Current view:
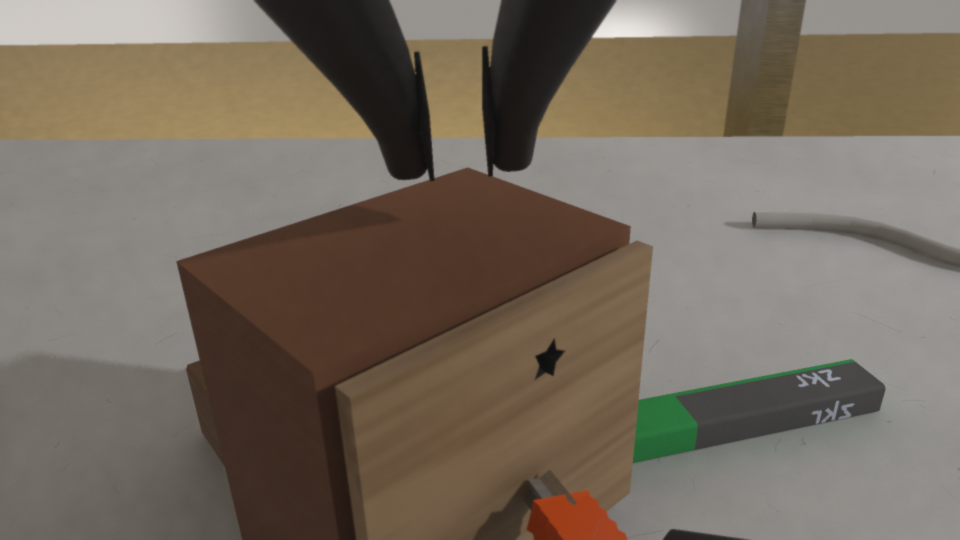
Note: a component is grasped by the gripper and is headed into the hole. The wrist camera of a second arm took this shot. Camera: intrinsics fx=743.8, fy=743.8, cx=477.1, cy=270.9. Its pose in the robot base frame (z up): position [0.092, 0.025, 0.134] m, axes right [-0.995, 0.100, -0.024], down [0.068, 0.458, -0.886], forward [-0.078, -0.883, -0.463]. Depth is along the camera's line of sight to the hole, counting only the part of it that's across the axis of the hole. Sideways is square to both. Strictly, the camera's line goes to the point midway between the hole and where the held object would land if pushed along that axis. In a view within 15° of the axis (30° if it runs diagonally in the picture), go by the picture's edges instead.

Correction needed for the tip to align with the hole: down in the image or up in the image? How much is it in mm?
up, 20.2 mm

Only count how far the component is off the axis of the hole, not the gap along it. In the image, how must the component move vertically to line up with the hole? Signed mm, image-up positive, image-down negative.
+20.2 mm

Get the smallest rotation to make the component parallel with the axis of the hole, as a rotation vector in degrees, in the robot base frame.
[0, 0, 17]

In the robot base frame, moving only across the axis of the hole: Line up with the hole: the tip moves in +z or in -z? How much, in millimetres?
+z, 27.1 mm

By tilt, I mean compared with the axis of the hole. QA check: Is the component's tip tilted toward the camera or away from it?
The tip is tilted 11.4° away from the camera.

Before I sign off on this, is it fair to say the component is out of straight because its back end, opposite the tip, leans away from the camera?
No

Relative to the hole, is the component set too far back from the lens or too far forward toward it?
Too far back from the lens, 18.2 mm.

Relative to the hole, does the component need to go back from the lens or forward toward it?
Forward toward the lens, 18.2 mm.

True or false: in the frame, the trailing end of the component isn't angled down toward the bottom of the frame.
False

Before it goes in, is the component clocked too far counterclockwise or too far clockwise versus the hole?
clockwise
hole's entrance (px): [548, 360]
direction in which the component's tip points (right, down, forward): [-0.42, -0.41, 0.81]
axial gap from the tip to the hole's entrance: 1.2 mm
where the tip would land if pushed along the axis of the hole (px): [535, 483]
